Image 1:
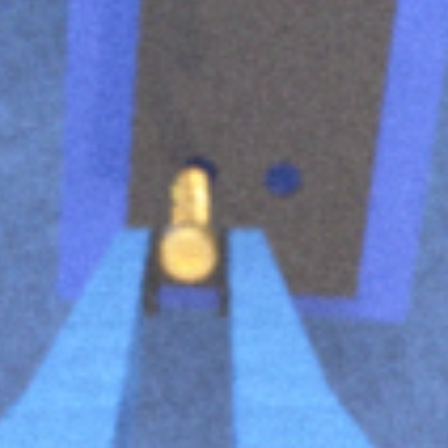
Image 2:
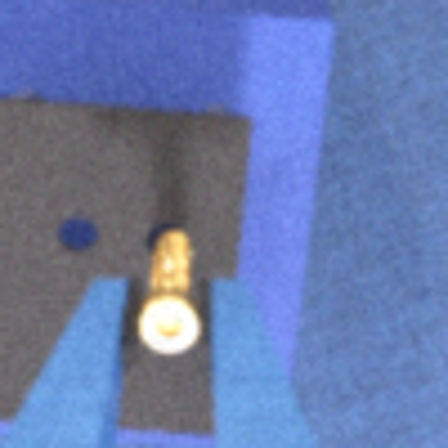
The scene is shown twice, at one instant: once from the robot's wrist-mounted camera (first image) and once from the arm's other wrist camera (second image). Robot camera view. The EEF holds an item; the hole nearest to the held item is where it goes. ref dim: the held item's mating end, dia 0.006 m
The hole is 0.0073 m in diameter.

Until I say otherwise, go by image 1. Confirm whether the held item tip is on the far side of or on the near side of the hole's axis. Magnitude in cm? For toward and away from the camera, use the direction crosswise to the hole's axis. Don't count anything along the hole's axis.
Far side, 0.05 cm
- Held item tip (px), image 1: (192, 183)
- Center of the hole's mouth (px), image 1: (199, 174)
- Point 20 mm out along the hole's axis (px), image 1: (197, 220)
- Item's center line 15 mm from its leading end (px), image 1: (190, 218)
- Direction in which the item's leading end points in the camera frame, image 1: [-0.02, -0.33, 0.94]
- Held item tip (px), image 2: (172, 246)
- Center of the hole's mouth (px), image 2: (166, 241)
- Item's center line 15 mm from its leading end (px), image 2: (170, 284)
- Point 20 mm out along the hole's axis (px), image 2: (163, 291)
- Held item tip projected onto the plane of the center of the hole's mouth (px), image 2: (173, 239)
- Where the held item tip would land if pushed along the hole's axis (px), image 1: (192, 176)
